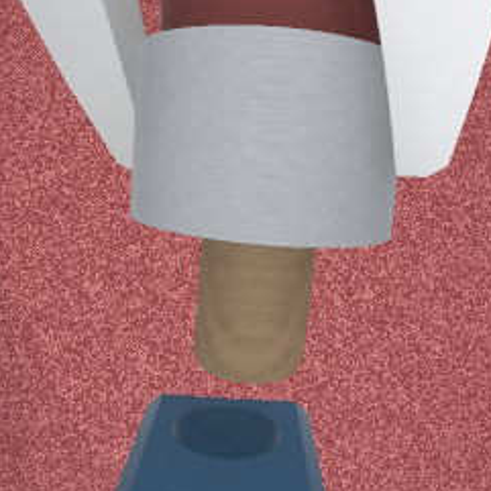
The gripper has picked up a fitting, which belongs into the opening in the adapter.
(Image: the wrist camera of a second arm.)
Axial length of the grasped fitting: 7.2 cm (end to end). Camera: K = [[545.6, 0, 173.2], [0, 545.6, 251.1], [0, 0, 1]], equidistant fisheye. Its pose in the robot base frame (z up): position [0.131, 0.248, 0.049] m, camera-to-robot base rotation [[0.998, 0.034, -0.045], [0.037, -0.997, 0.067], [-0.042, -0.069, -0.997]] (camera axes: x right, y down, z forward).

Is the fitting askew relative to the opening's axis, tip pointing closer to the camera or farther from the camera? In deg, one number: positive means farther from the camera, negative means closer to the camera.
1

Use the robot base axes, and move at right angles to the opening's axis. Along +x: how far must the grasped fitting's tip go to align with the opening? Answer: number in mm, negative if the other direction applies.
-2.0

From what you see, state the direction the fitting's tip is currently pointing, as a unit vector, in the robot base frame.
[-0.03, -0.96, -0.27]

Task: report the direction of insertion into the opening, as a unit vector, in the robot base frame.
[0.00, -0.97, -0.26]

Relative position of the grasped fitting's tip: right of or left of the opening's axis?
Right

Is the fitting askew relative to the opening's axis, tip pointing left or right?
Left

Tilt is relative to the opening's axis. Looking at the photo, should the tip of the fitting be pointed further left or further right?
It should be pointed further right.

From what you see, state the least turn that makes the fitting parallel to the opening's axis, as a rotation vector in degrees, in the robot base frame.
[-1, 0, 2]
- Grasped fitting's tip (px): x=246, y=363
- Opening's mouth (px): x=226, y=430

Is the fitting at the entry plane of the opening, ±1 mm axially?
No
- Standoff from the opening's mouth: 9.8 mm
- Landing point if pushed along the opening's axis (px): x=241, y=429
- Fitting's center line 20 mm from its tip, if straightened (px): x=256, y=207
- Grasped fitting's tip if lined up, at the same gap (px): x=231, y=363
